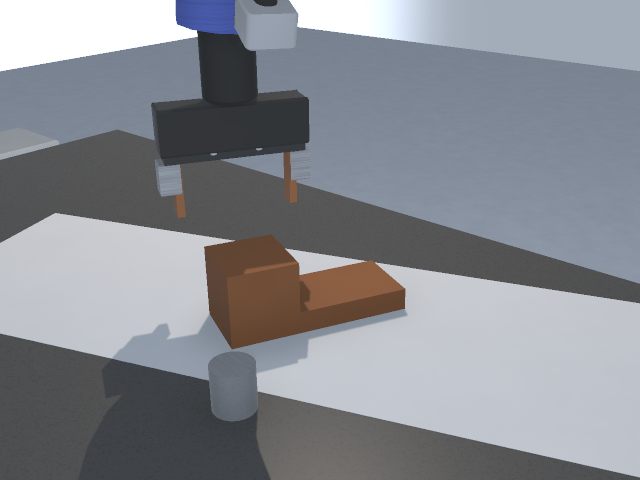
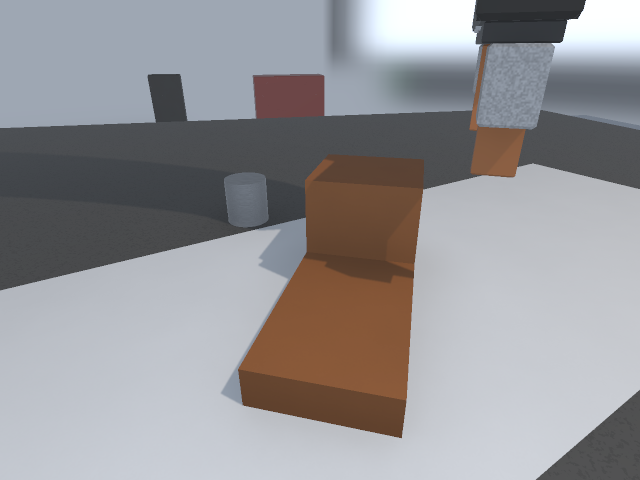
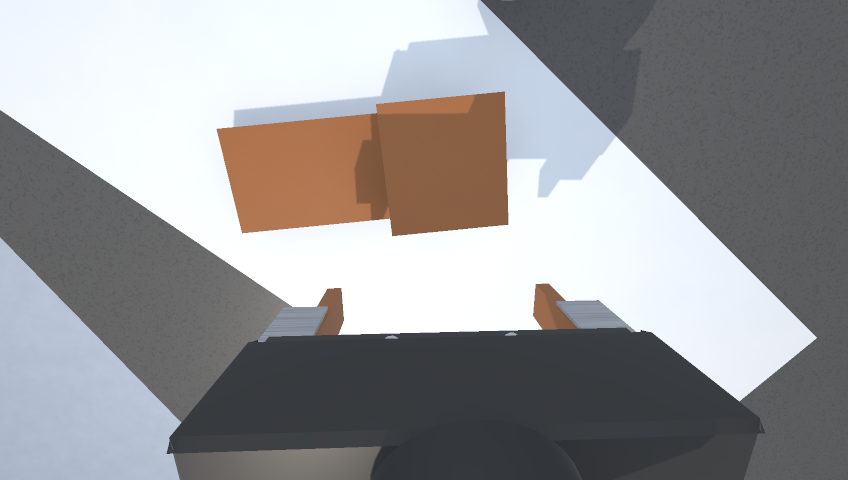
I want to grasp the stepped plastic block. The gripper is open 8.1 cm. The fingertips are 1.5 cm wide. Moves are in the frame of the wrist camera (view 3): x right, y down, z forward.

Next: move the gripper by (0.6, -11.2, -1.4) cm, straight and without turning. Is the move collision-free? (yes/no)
yes
